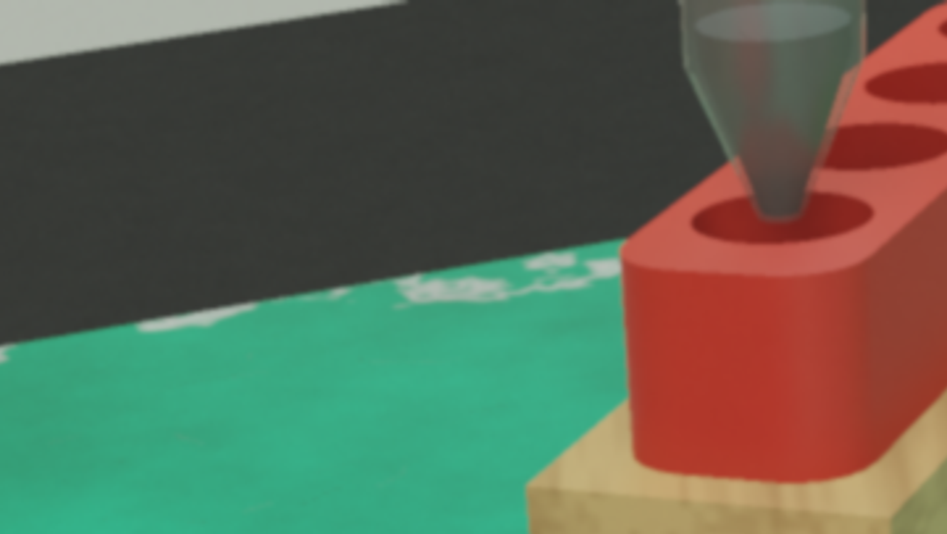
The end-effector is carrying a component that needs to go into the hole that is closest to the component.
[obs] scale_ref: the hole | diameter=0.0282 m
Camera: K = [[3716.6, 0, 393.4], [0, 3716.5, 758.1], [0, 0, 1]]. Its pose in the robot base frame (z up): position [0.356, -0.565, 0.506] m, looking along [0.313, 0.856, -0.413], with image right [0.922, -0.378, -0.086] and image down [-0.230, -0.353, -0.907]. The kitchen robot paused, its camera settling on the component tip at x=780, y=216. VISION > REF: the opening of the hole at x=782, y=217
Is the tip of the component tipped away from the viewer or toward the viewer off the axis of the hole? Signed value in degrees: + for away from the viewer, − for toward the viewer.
0
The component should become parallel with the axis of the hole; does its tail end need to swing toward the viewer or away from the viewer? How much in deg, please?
0°
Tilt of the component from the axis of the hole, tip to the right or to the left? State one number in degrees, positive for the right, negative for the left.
0
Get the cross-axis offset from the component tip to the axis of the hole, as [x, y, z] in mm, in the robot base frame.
[0.2, -0.1, 0.0]
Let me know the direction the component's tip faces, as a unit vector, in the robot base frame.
[0.00, 0.00, -1.00]
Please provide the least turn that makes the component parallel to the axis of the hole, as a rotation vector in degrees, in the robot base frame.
[0, 0, 0]
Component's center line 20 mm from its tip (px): x=775, y=88
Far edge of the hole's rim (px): x=781, y=191
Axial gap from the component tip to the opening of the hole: 0 mm
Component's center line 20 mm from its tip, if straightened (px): x=774, y=88
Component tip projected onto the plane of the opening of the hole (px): x=780, y=217
